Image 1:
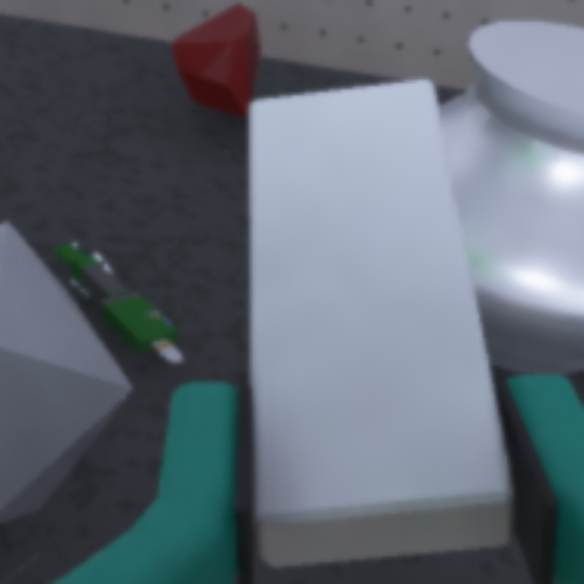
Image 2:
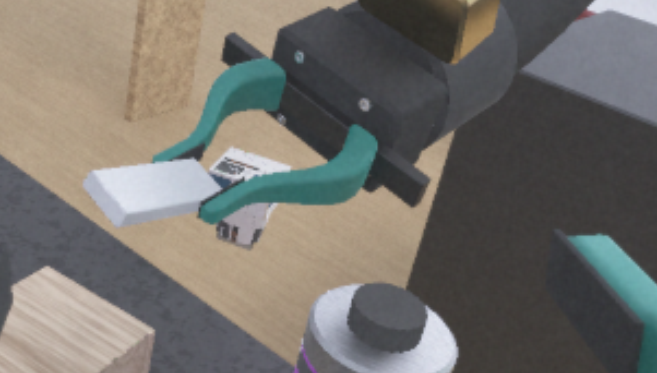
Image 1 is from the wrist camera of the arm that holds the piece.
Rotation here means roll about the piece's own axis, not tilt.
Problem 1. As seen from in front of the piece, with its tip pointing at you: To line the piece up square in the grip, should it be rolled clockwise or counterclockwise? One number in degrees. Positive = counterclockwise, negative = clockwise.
7
